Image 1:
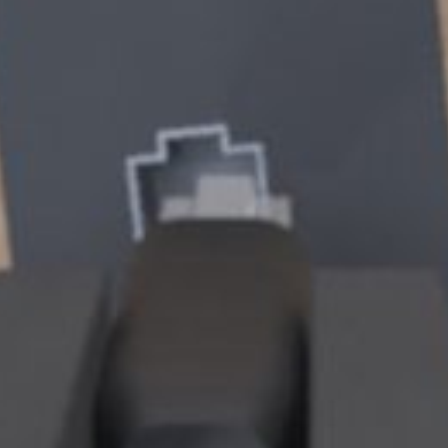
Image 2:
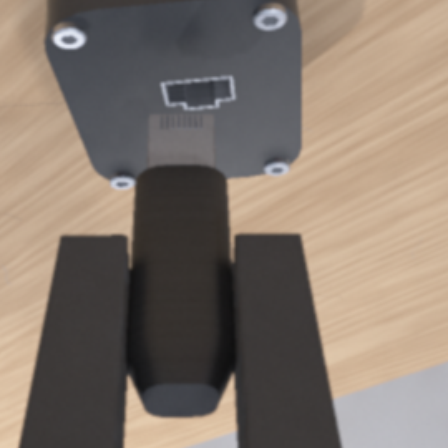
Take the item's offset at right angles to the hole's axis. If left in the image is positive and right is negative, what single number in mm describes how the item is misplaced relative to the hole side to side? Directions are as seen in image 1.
-3.6 mm
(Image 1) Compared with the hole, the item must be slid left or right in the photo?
Left
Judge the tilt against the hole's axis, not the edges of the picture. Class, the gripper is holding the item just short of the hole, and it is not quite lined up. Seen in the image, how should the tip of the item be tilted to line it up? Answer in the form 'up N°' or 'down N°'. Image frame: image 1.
down 16°
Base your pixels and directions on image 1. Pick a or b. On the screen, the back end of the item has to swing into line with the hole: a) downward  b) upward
b
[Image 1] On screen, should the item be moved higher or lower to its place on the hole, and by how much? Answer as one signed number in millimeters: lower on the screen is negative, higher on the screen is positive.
+3.1 mm
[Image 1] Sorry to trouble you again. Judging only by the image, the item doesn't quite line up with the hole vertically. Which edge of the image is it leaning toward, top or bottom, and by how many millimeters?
Bottom, 3.1 mm
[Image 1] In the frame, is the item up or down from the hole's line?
It's down from the line in the frame.
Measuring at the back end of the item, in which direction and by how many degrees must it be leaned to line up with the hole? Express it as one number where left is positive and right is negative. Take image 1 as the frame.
+2°
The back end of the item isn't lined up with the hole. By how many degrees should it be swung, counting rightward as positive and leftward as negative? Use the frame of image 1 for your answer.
-2°
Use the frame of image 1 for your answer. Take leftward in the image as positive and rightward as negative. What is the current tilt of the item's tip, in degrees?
2°
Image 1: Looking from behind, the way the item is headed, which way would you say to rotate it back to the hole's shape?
Counterclockwise.
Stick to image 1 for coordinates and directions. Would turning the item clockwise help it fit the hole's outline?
No.
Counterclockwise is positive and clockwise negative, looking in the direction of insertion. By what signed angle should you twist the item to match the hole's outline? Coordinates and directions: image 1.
+7°
